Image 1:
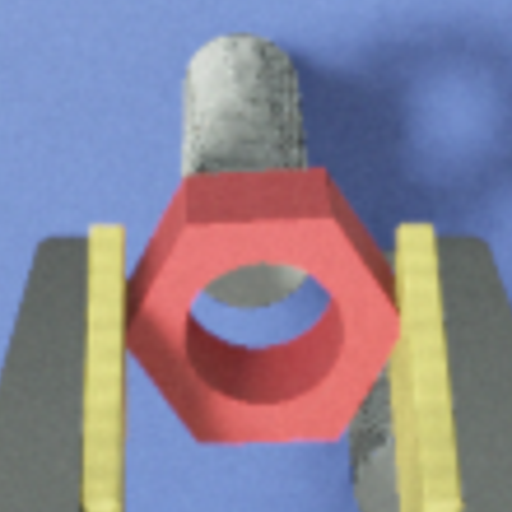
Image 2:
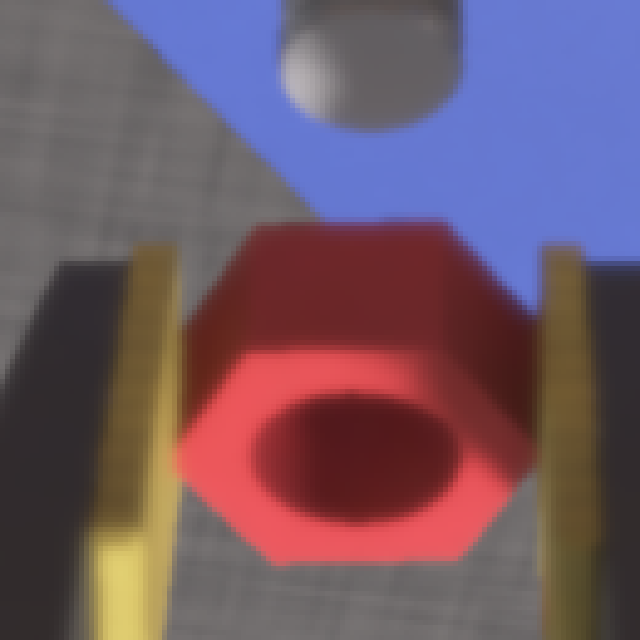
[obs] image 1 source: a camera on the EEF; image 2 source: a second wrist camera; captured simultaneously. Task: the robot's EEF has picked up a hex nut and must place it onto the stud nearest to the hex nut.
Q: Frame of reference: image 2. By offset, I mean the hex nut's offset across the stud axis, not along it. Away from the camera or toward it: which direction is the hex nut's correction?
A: Toward the camera.
